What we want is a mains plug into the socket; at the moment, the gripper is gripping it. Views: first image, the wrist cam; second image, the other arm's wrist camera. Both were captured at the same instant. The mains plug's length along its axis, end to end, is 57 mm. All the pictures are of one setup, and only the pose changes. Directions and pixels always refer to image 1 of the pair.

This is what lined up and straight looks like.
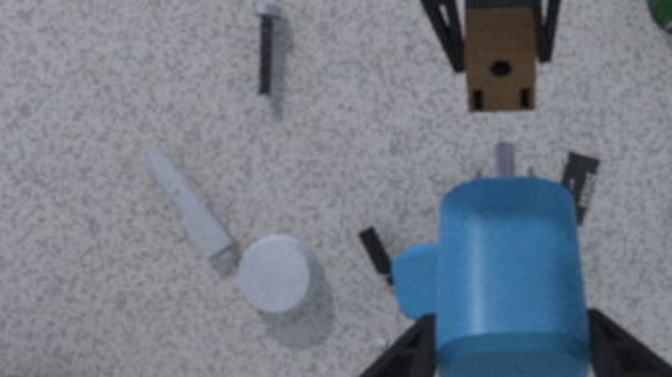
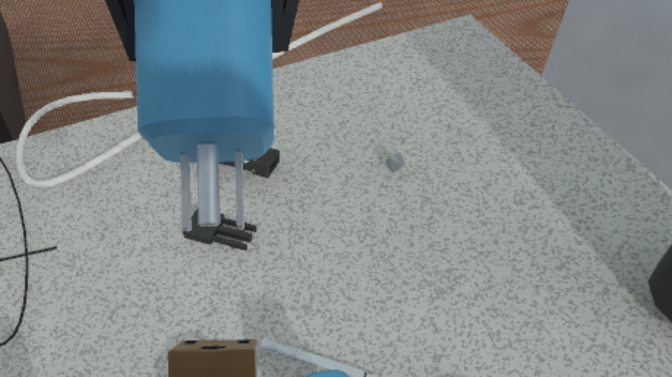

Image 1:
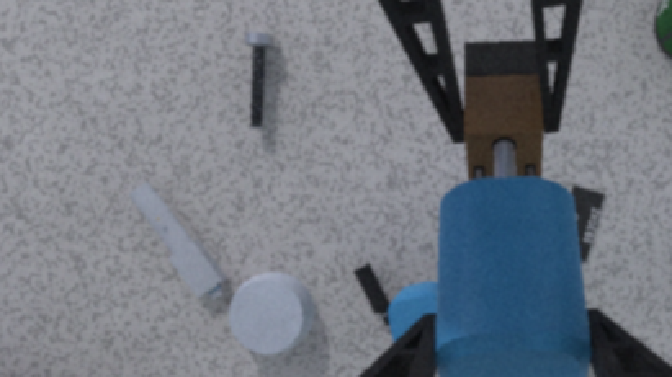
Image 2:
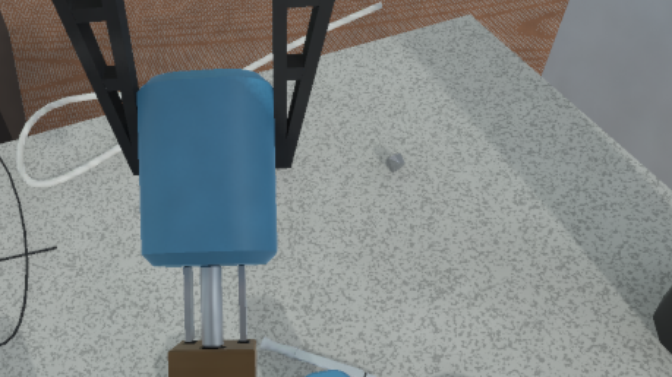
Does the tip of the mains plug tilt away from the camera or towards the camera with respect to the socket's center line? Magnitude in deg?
0 deg

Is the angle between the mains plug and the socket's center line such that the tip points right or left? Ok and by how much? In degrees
0 deg
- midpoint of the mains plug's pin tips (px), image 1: (504, 162)
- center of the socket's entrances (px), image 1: (504, 161)
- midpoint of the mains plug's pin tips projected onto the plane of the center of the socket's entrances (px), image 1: (504, 161)
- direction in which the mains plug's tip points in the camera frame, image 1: [-0.02, -0.80, 0.60]

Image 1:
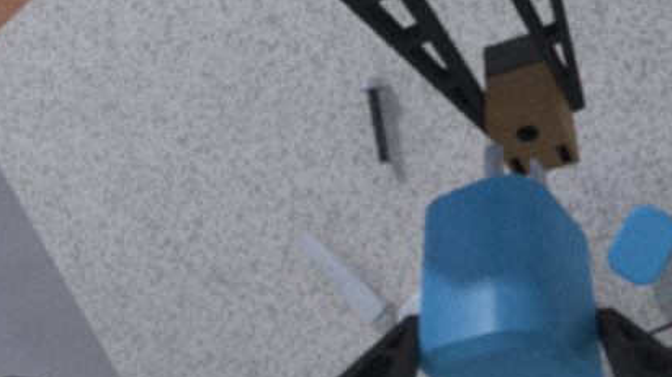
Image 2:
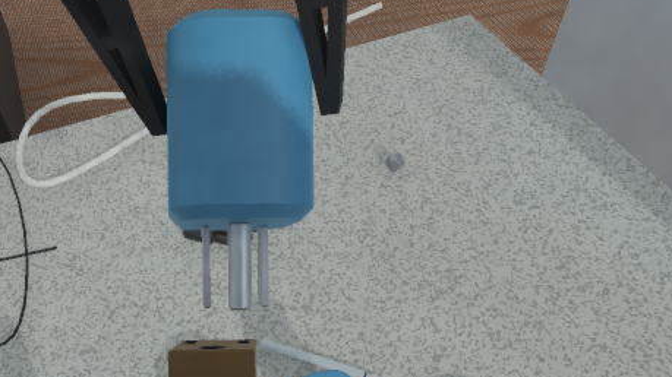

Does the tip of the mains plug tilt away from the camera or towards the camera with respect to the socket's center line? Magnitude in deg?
0 deg

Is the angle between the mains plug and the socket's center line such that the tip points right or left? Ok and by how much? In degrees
1 deg right
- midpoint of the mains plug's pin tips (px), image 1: (505, 162)
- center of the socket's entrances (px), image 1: (534, 148)
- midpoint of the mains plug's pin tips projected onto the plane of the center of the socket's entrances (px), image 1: (503, 136)
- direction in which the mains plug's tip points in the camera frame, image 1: [-0.02, -0.80, 0.60]
